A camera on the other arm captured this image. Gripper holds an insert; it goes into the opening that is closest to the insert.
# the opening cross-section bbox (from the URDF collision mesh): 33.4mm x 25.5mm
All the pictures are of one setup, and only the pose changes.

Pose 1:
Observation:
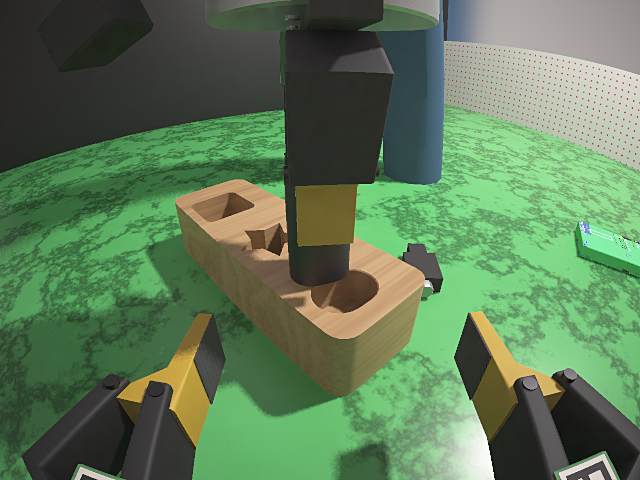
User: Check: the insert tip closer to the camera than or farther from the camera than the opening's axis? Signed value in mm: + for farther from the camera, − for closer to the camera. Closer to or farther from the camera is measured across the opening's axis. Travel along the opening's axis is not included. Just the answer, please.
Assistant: 12

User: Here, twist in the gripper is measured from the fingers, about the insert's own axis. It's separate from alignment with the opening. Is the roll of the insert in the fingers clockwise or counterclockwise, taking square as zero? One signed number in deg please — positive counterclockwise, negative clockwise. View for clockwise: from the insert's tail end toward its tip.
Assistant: 16.0

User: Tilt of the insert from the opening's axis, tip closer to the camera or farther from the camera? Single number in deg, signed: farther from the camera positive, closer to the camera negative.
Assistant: -0.2

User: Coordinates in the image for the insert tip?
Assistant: (319, 270)

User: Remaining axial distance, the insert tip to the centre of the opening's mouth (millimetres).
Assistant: 1 mm

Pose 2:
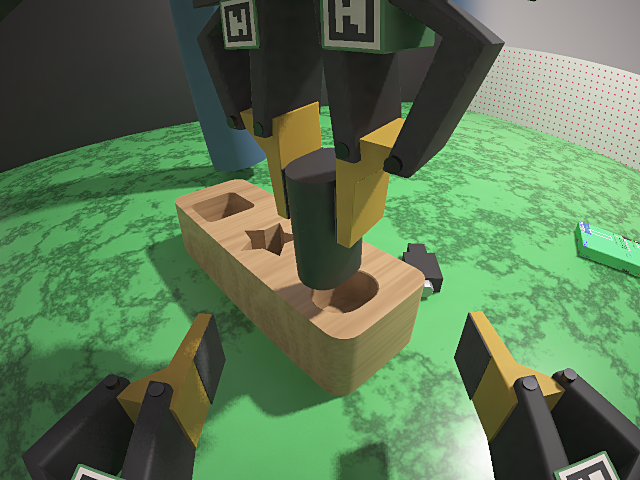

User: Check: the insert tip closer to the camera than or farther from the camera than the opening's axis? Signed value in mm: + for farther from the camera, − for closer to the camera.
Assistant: -4

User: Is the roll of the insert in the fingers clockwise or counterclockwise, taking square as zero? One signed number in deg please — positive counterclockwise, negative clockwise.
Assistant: -6.3

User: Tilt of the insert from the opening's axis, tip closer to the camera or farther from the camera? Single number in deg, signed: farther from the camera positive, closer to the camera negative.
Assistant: 8.3

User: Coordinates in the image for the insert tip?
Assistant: (329, 266)

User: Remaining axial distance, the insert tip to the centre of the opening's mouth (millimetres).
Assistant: 15 mm

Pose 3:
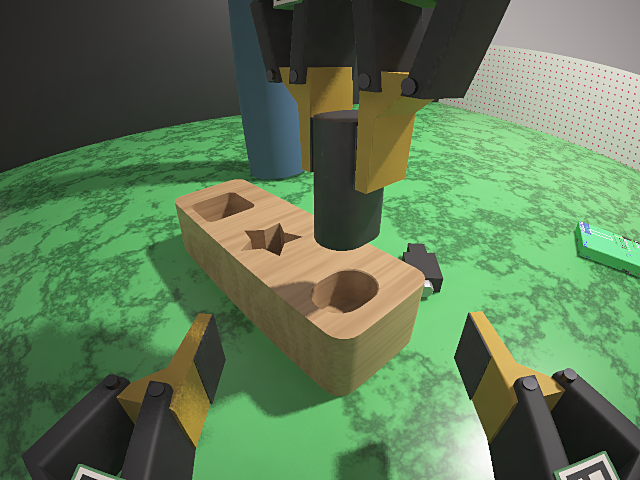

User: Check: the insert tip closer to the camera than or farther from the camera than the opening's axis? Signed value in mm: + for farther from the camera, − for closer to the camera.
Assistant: 0

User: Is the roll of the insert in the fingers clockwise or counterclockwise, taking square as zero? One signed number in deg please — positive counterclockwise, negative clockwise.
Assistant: 0.0

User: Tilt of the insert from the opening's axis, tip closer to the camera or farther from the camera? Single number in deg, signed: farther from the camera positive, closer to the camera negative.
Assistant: 0.0

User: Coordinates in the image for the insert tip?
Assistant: (347, 233)

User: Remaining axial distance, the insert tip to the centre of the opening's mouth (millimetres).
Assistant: 30 mm

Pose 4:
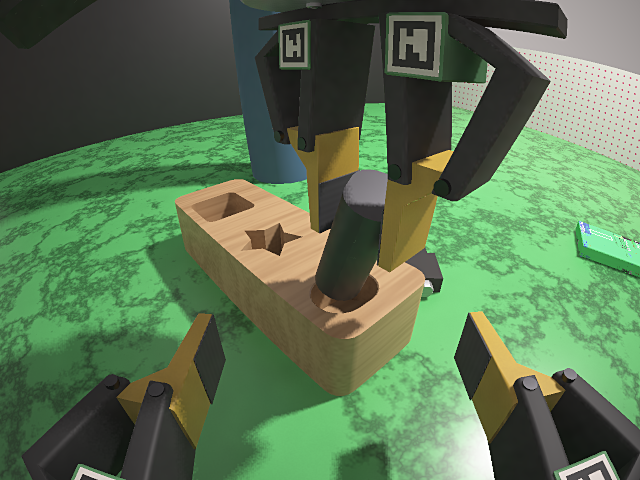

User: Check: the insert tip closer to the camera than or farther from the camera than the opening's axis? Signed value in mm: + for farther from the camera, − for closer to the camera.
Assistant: 1

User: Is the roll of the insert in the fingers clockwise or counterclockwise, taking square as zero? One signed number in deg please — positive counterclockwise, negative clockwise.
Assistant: 25.6

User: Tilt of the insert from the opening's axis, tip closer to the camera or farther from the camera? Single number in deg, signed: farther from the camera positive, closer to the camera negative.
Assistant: 15.3

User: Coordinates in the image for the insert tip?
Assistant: (341, 273)

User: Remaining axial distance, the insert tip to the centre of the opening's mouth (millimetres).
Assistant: 8 mm

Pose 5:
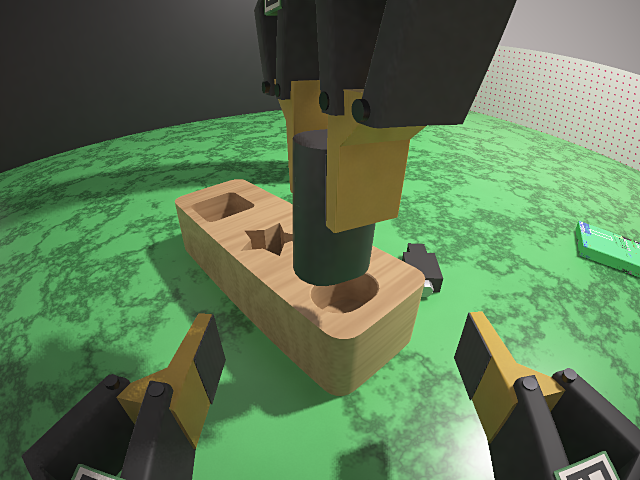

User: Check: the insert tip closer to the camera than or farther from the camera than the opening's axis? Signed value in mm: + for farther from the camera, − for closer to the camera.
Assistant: -17

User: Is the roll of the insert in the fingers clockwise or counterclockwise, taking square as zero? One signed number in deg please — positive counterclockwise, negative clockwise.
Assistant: -0.4

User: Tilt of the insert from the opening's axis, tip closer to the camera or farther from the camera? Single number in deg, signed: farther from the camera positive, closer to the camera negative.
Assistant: 2.2

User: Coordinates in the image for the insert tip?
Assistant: (331, 264)

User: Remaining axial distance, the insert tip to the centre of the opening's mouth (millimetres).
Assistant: 26 mm

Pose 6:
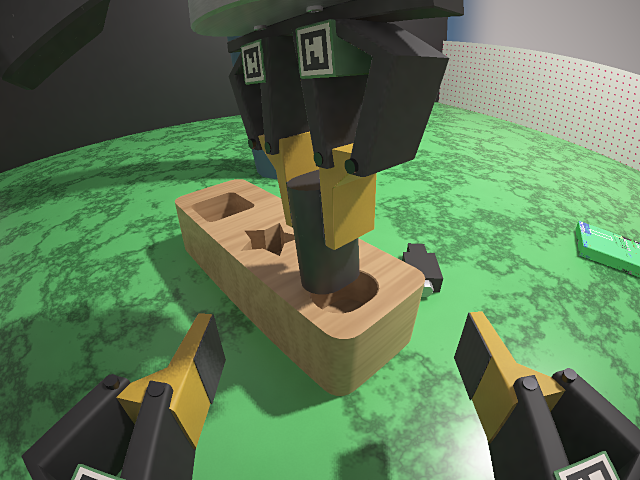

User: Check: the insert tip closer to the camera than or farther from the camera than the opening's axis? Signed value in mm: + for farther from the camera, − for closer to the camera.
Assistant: 5

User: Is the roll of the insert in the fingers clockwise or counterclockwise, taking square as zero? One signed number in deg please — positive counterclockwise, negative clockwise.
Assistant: 0.0

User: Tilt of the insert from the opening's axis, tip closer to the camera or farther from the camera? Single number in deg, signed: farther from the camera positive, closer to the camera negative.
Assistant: -1.7

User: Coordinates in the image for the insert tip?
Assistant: (330, 276)

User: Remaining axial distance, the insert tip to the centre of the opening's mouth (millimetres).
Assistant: 3 mm

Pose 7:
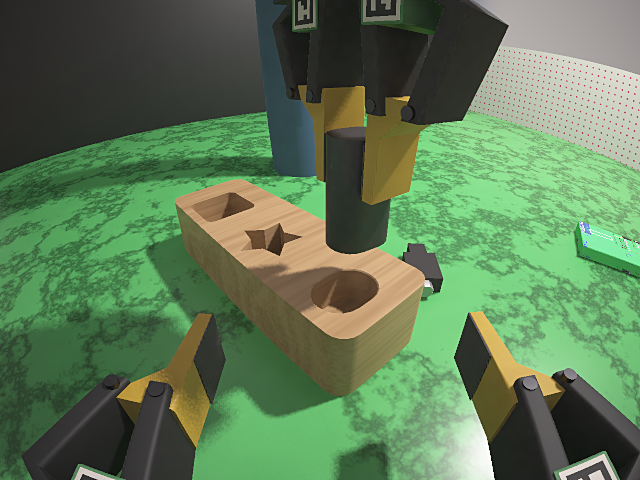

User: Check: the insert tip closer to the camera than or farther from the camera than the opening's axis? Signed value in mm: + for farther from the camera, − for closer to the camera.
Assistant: 11

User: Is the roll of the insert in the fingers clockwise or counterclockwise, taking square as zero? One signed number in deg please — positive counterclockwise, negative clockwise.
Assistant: -5.5

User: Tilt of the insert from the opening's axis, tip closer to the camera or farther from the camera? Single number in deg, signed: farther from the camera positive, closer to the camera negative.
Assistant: 0.0

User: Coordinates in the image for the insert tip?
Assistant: (356, 238)

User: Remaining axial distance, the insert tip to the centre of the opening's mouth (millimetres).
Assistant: 21 mm

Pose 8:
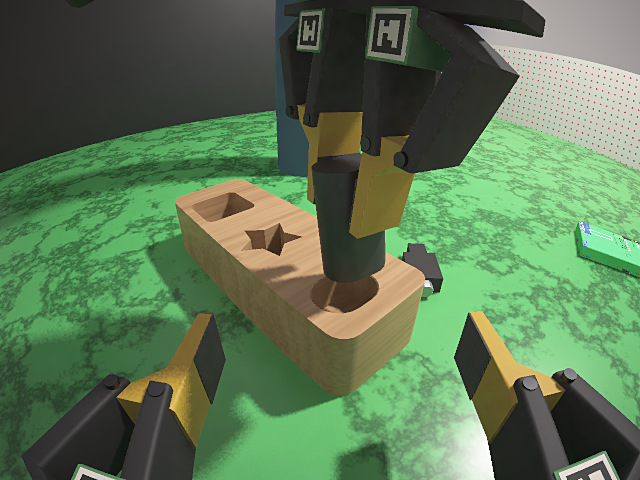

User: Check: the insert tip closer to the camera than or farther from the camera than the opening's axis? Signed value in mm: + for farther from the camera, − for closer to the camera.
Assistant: 5

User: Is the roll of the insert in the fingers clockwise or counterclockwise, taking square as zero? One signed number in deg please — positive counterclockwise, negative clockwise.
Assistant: -5.9

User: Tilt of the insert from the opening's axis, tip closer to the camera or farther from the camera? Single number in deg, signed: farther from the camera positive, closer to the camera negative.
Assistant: -1.1

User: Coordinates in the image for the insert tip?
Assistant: (354, 265)

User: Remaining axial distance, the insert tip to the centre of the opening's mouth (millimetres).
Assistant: 10 mm
